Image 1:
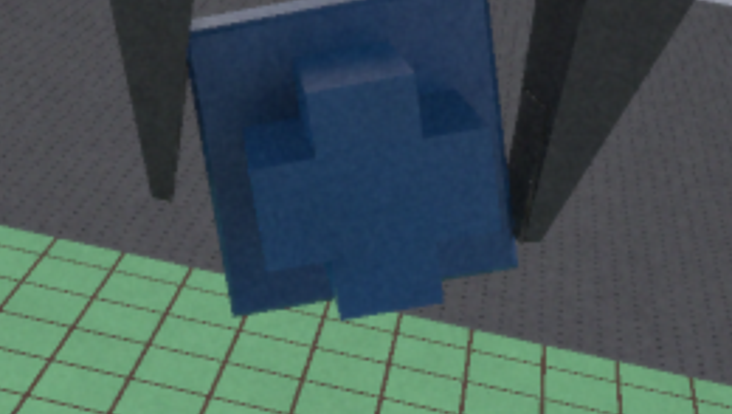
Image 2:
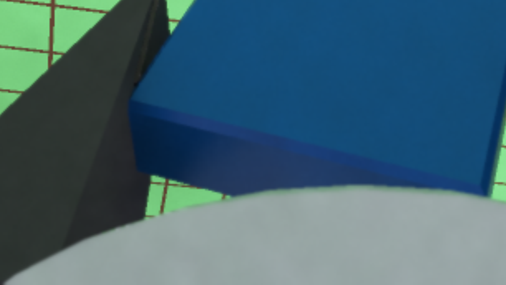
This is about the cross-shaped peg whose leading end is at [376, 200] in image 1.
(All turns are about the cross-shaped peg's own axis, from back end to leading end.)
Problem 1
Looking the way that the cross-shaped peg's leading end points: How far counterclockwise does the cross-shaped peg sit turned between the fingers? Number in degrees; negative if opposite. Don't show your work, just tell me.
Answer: -17
